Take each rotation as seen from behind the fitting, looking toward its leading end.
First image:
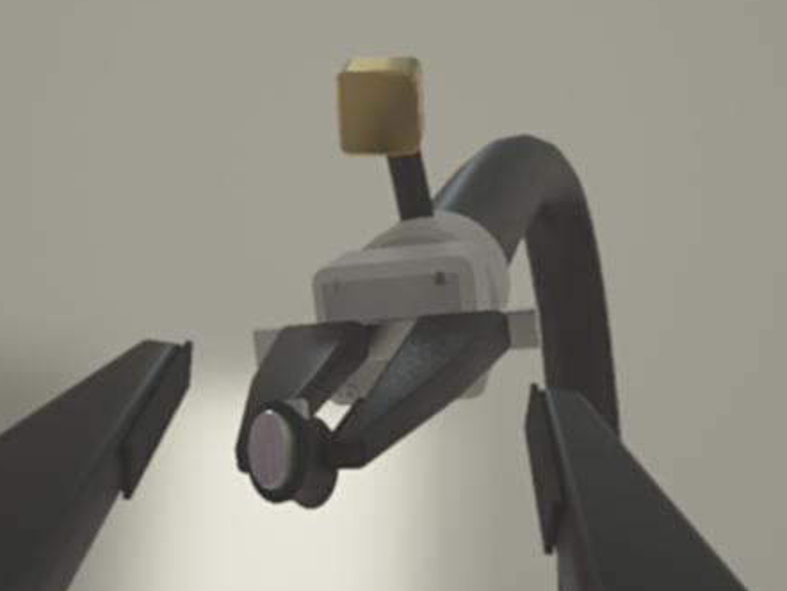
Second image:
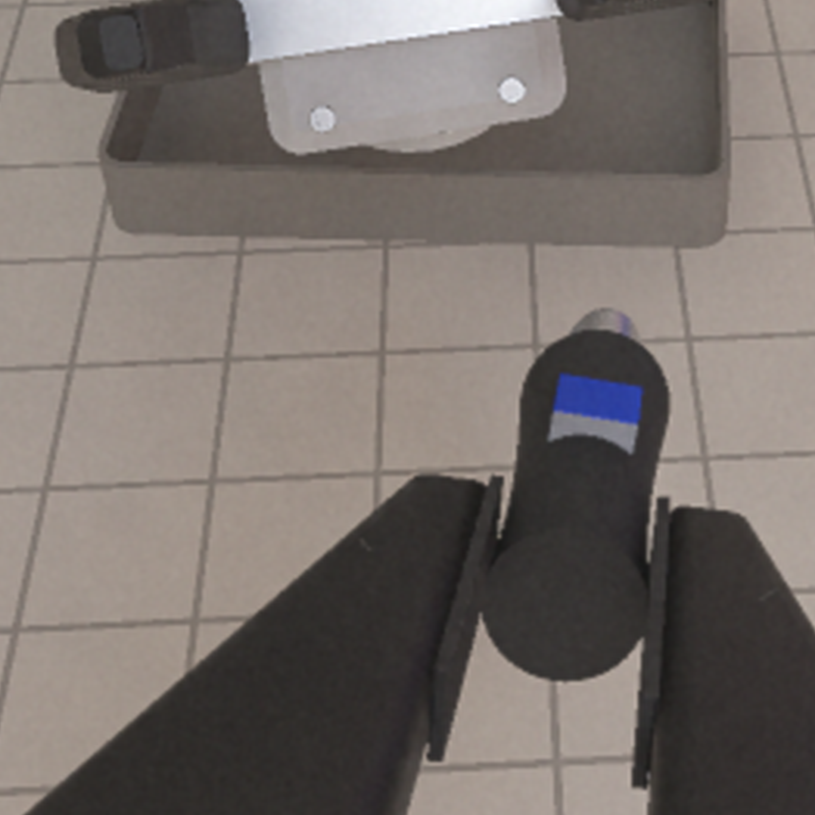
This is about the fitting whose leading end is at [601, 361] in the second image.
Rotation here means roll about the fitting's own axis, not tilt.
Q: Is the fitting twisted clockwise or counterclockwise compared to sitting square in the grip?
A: clockwise
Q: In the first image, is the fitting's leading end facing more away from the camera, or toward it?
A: toward
